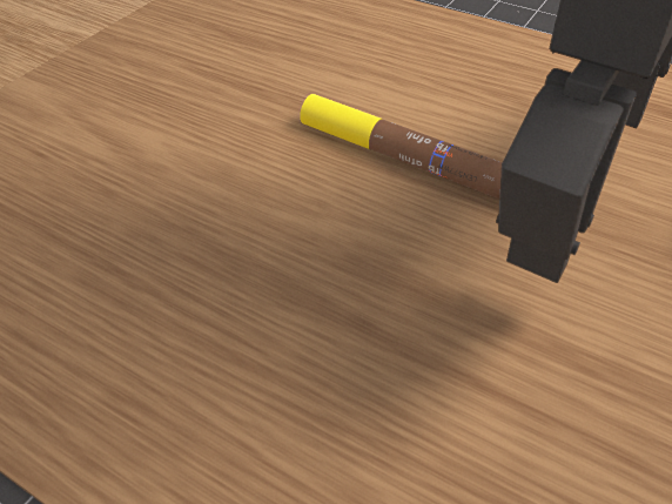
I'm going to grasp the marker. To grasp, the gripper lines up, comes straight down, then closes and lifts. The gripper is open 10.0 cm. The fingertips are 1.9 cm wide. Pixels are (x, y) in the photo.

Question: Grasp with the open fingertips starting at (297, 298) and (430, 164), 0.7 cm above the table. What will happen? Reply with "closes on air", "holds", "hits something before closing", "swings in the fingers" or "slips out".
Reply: hits something before closing
